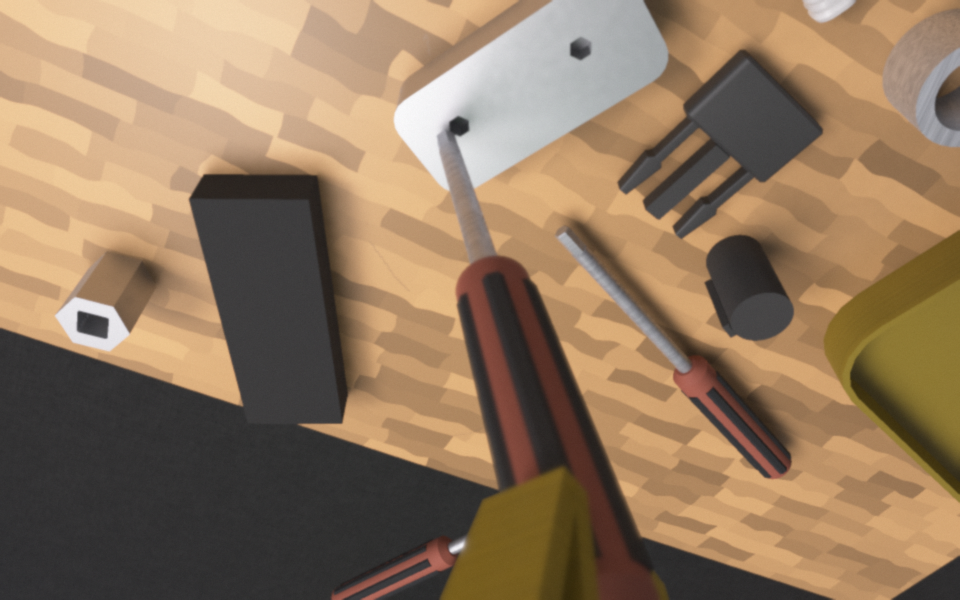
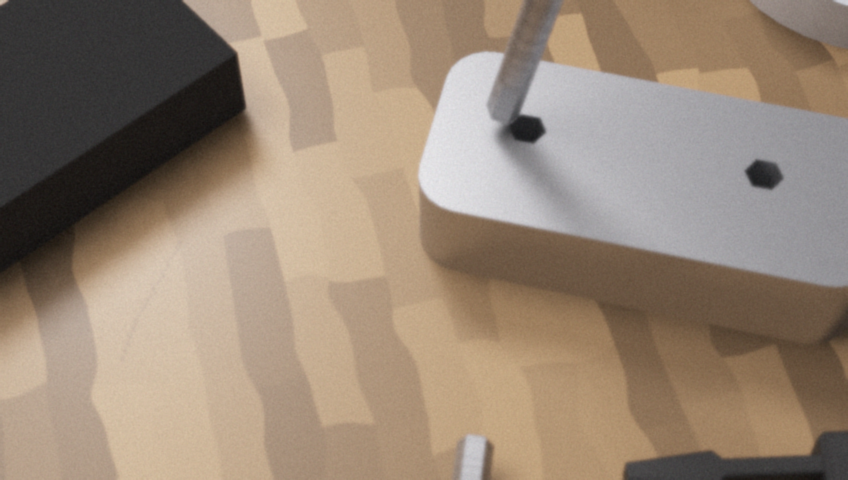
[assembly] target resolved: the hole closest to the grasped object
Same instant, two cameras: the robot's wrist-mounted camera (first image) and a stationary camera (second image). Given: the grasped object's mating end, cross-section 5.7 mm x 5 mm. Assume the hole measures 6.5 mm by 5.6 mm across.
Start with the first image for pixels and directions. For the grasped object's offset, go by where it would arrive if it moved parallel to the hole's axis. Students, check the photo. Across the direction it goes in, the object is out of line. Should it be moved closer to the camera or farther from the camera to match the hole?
Closer

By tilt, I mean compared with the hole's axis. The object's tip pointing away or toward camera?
away

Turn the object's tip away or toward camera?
toward

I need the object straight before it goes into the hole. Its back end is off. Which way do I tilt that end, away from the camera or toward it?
Away from the camera.

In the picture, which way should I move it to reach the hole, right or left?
right

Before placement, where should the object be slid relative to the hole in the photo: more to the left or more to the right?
It should be slid more to the right.

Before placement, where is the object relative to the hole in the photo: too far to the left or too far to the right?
It's too far to the left.

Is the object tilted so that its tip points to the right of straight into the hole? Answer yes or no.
no

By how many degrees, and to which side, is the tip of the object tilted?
8° to the left

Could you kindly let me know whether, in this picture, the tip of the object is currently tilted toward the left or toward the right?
The tip is tilted toward the left.
